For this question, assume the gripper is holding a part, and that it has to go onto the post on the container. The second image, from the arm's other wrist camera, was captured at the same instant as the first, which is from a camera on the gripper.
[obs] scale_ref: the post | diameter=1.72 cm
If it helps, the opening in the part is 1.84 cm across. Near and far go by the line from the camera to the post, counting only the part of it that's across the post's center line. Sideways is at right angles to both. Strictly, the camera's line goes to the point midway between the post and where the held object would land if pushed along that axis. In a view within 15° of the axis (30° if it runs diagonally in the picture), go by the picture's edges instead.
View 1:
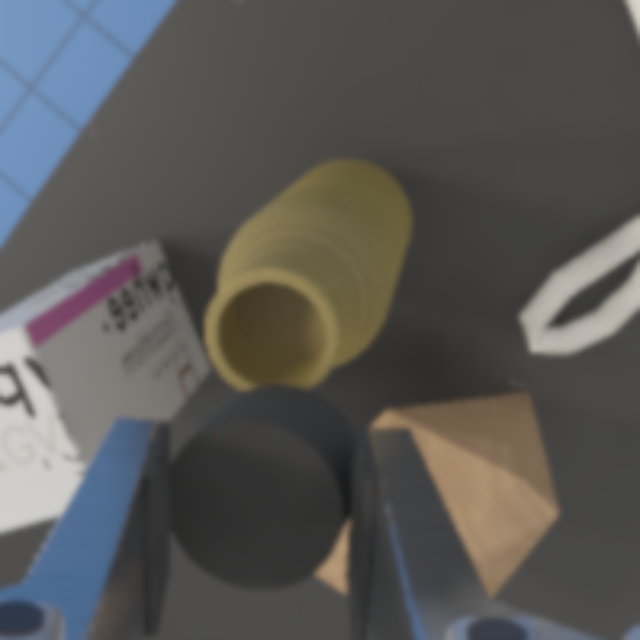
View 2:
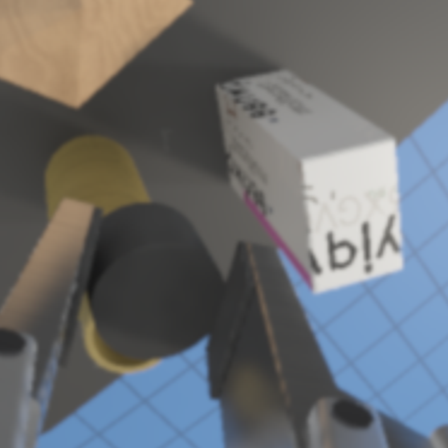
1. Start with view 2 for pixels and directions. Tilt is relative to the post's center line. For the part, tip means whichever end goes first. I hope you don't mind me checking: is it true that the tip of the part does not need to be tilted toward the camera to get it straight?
Yes
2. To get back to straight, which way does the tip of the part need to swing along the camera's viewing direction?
Away from the camera
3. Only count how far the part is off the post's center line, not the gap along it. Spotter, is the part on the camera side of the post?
Yes
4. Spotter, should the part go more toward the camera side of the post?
No
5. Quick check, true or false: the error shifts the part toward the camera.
True
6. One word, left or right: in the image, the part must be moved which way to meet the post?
left
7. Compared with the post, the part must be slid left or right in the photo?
Left
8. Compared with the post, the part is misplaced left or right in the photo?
Right
